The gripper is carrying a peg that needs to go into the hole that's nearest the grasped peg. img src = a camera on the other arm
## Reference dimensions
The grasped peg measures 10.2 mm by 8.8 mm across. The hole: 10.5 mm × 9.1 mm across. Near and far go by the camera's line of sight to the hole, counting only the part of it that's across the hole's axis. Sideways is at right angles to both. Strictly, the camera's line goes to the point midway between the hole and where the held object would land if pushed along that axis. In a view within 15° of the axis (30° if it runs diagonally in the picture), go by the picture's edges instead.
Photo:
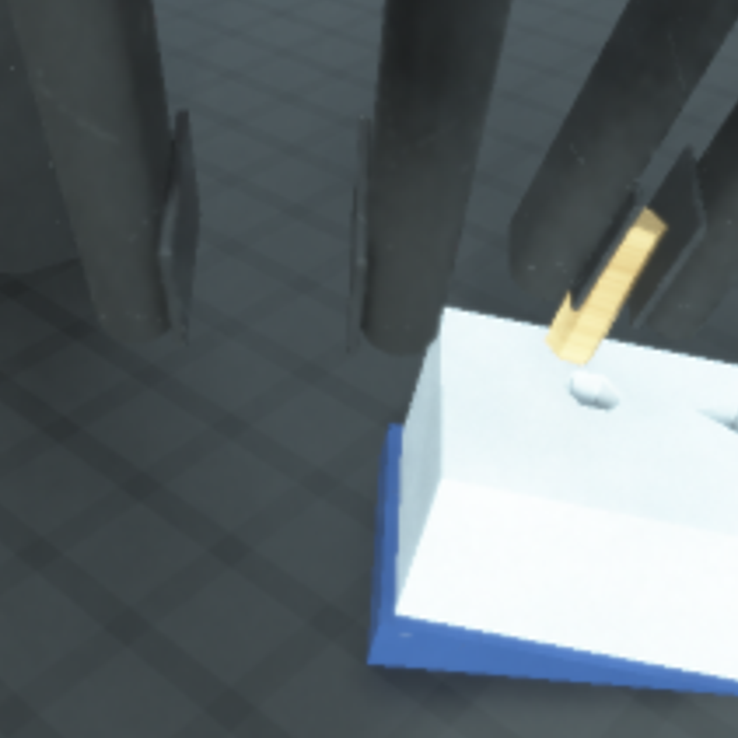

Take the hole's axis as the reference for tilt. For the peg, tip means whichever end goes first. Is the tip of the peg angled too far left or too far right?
Too far left
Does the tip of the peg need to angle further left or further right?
Further right
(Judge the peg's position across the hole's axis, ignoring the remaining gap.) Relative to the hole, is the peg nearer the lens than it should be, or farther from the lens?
Farther
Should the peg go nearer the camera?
Yes
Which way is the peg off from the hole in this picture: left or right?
left
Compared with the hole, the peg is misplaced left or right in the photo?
Left
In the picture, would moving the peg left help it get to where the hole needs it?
No
